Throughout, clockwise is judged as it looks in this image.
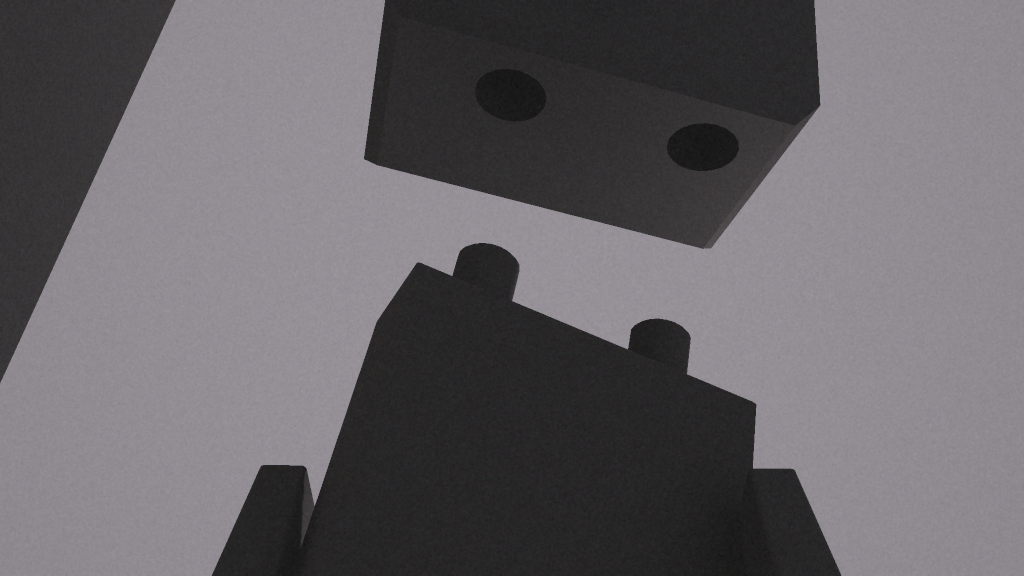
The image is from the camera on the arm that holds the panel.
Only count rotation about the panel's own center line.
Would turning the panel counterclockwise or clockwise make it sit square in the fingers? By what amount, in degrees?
Counterclockwise, 25°
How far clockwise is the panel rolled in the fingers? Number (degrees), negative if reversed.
25
